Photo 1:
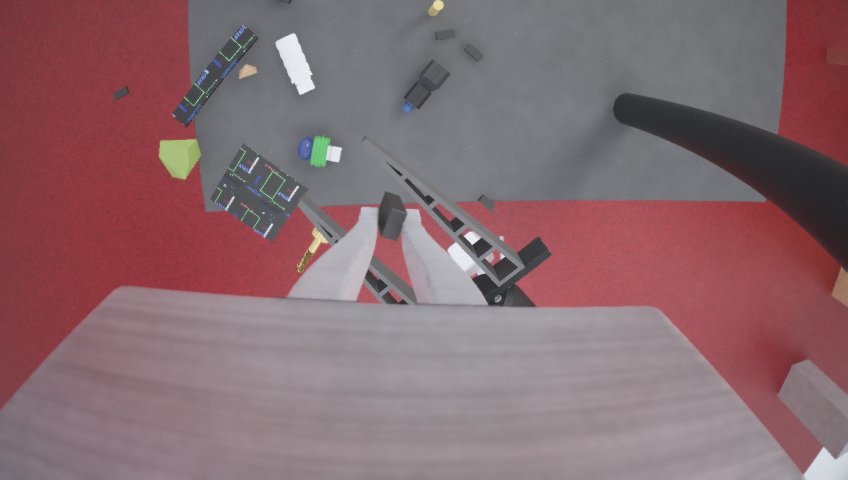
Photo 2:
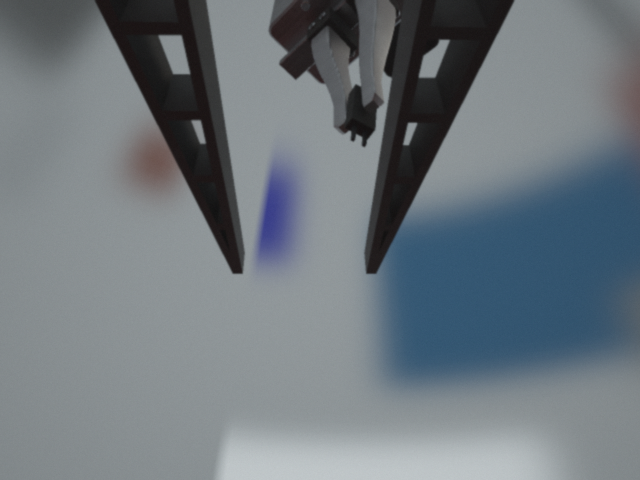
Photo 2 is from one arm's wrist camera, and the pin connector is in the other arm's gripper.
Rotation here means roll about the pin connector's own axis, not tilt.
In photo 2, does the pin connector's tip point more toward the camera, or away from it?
toward

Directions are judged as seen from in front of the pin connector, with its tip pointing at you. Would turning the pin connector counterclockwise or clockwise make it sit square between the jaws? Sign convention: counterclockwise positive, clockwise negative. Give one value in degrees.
-18.1
